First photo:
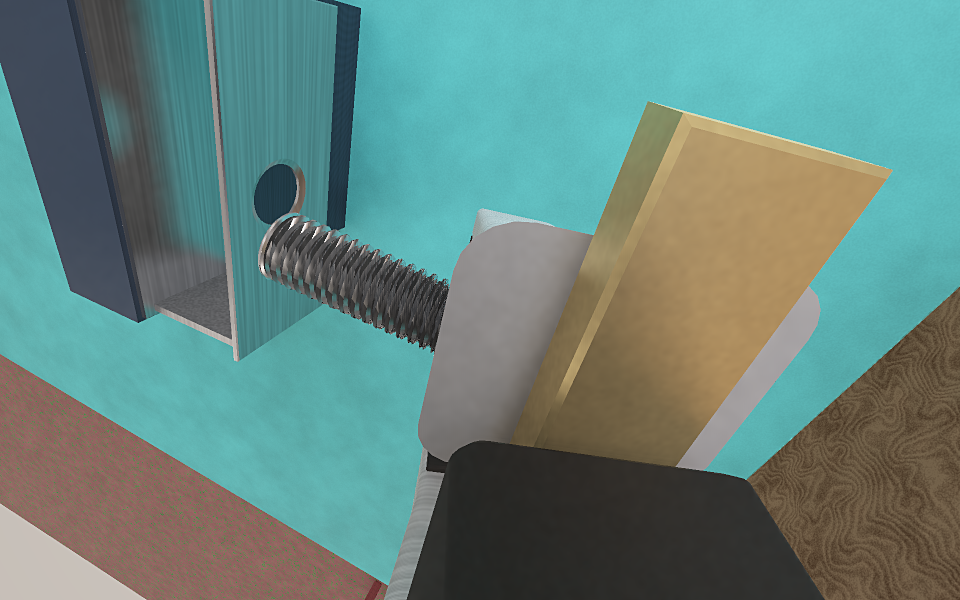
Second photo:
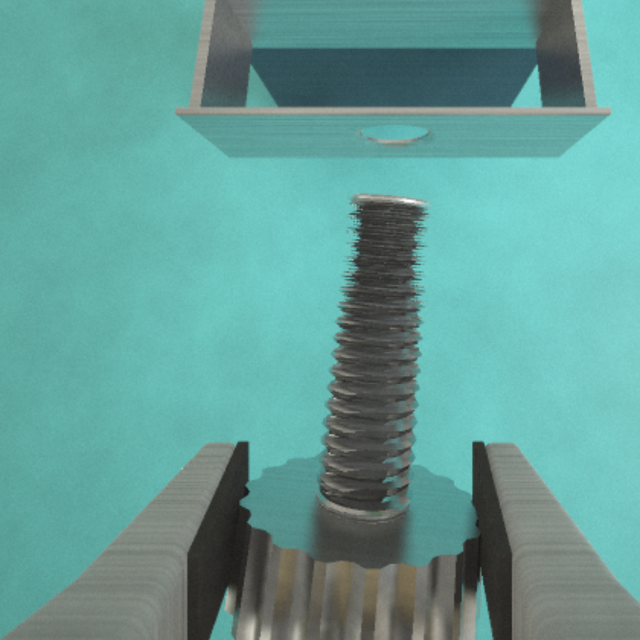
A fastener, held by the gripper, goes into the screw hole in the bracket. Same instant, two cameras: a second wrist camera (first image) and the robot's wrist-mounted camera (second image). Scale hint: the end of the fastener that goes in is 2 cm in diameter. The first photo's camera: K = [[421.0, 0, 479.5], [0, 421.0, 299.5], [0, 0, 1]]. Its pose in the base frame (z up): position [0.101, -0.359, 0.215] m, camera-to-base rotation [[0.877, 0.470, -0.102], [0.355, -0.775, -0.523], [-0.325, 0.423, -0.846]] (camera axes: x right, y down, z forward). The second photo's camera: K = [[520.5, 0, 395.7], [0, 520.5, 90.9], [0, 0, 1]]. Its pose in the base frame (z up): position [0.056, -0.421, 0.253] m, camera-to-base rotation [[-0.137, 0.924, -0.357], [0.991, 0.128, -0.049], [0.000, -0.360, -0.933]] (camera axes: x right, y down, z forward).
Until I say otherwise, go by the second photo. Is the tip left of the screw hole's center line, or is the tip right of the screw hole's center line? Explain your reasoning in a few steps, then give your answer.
Tip at (390, 199), screw hole at (394, 137)
Gap along the axis ≈ 22.3 mm
Pushed straight in, it lands at (391, 109)
Its miss has a component of 3.4 px left
Scale that way ≈ 3.67 px/mm
Offset = 3.4 / 3.67 = 0.9 mm
Answer: Left
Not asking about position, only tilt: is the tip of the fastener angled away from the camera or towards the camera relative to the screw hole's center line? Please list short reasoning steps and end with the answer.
If it were straight, the fastener would be seen about 81° from end-on
It's seen about 85° from end-on
Its tail end leans 85 - 81 = 4° away from the camera, so its tip points towards the camera
Answer: Towards
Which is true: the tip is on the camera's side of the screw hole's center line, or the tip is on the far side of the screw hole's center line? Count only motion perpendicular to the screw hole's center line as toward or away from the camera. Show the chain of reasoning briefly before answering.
The second photo: tip at (390, 199), screw hole at (394, 137)
The first photo: tip at (281, 245), screw hole at (280, 196)
Let g be the gap along the axis, d the offset away from the second photo's camera, and s the offset to the right in the second photo
s ≈ -0.9 mm
In the second photo it looks 14.5 mm out along the axis: 0.96 g + 0.28 d = 14.5
In the first photo it looks 12.2 mm across the axis (down is positive): -0.45 d - 0.89 s = 12.2
Solving: g = 22.5 mm, d = -25.3 mm
Answer: Camera's side
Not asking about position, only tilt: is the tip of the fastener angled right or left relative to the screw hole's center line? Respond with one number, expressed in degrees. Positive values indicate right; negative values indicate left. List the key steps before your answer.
Tip at (390, 199)
50 mm back along its center line: (367, 444)
If it were straight, that would be at (389, 451)
The difference has a component of 22.4 px left
At about 4.92 px/mm, that's 22.4 / 4.92 = 4.6 mm
Its tail end leans asin(4.6 / 50) = 5° that way, so its tip points right
Answer: 5
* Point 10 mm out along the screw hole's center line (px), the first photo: (306, 205)
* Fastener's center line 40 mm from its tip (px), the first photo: (416, 305)
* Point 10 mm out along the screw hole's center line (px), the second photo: (394, 170)
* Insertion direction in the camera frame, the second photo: [0.00, -0.93, 0.36]
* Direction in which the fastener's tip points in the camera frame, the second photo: [0.09, -0.95, 0.29]
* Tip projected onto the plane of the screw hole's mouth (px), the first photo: (214, 218)
